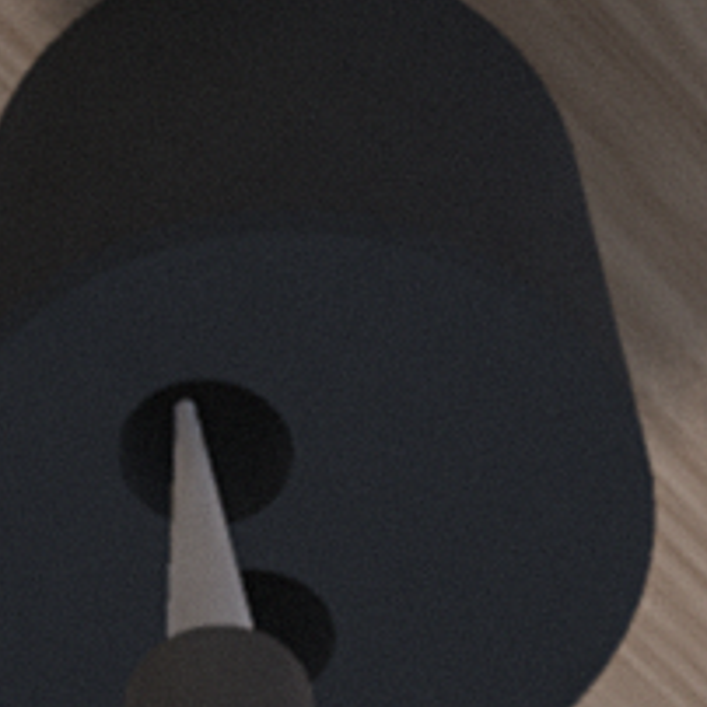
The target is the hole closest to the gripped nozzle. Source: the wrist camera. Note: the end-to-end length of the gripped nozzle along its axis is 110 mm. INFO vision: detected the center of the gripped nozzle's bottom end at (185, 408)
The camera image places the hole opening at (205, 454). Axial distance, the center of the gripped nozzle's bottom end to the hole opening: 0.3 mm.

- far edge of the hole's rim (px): (202, 526)
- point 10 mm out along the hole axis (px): (202, 525)
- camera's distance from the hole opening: 19.6 cm
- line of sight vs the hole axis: 33°
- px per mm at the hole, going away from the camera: 10.5
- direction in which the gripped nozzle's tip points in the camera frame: [-0.08, -0.35, 0.93]
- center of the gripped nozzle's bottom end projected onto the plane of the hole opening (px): (185, 406)

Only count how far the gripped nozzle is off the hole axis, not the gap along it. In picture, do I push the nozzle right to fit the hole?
Yes

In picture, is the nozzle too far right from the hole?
No

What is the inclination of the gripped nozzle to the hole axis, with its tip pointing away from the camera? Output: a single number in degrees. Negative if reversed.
11

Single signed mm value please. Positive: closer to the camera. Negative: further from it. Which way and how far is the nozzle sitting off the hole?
4

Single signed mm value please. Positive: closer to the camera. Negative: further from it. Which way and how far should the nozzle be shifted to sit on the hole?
-4
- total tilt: 12°
